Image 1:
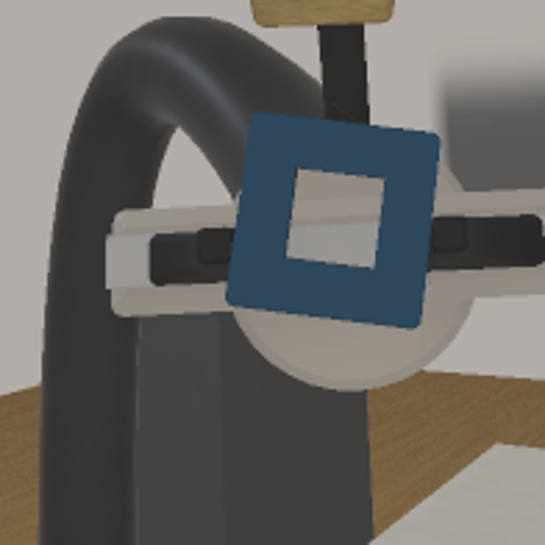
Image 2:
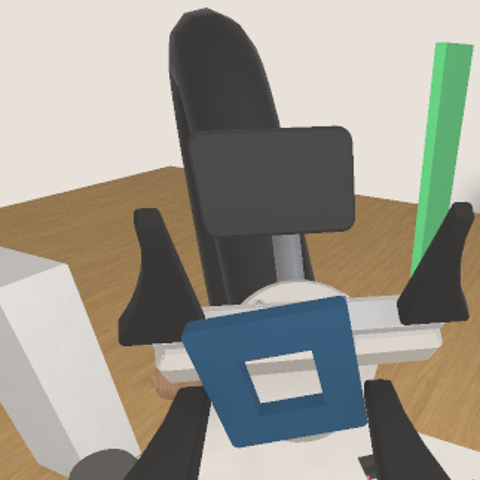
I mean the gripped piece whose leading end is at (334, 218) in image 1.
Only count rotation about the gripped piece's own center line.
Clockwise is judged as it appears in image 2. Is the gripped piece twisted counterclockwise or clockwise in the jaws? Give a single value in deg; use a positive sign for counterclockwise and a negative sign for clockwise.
10
